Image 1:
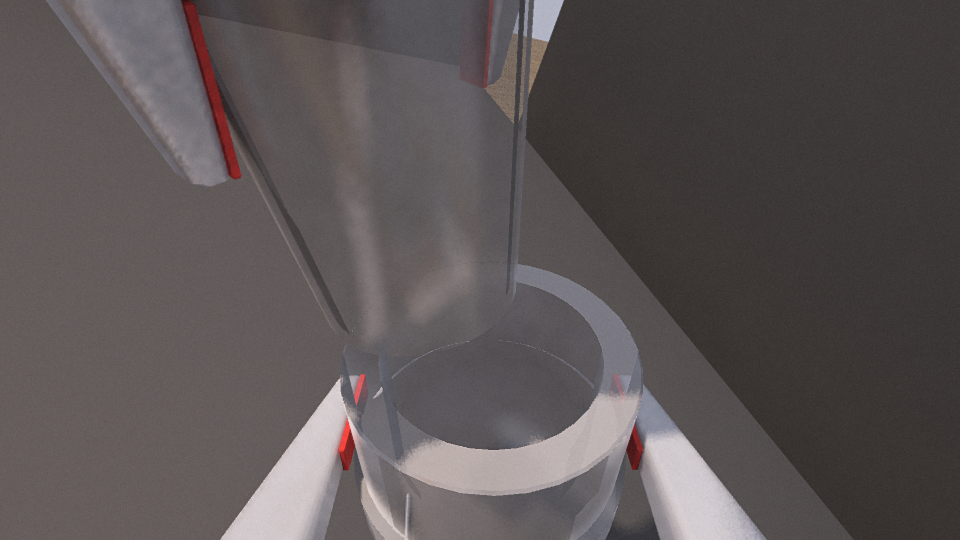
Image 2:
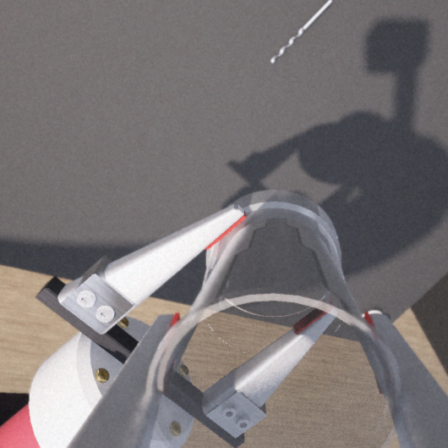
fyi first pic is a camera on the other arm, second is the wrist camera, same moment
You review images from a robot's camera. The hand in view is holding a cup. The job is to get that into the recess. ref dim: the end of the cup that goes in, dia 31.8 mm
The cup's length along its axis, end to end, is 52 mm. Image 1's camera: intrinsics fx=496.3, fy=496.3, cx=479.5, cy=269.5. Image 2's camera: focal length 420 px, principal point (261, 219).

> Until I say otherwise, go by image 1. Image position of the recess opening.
(490, 349)
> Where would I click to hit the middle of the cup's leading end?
(421, 288)
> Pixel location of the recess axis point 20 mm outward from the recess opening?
(493, 245)
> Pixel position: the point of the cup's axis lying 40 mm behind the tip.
(368, 28)
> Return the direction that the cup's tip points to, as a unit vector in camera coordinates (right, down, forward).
[0.10, 0.81, 0.58]
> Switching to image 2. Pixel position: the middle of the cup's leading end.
(276, 269)
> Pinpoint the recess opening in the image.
(274, 303)
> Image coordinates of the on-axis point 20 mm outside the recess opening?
(274, 350)
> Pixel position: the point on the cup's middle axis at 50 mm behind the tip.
(273, 399)
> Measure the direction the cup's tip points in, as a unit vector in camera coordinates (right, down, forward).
[0.04, -0.35, 0.93]
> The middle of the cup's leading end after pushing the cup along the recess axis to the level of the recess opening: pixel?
(276, 262)
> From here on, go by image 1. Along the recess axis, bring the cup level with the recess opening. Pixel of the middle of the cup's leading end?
(423, 305)
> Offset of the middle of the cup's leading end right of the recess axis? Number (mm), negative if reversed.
-10.7
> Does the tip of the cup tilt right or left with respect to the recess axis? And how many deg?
Right, 5 deg
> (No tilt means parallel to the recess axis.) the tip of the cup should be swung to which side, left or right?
left
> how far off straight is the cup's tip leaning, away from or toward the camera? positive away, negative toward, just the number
-3°
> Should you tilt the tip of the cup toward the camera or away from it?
away
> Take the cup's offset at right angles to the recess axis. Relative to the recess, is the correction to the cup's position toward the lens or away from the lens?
Toward the lens
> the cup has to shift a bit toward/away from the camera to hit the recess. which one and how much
toward, 11.1 mm
